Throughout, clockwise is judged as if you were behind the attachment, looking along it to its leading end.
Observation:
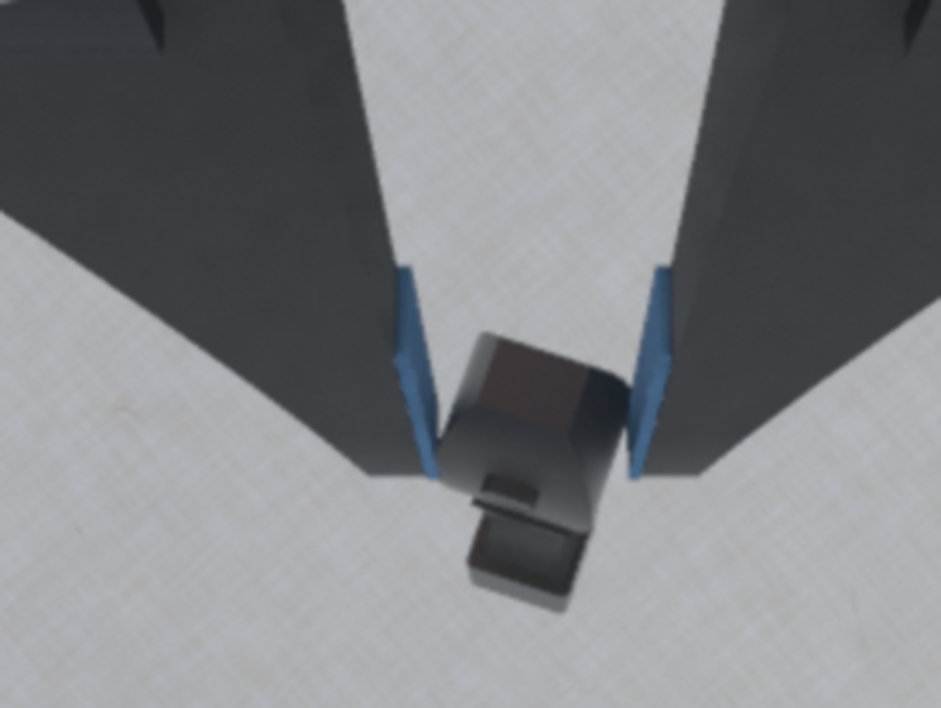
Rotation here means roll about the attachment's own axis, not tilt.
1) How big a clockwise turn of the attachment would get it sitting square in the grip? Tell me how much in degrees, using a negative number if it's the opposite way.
-19

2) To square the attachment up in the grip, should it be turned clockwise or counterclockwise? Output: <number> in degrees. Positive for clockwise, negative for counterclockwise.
-19

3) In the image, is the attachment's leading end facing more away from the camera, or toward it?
Away
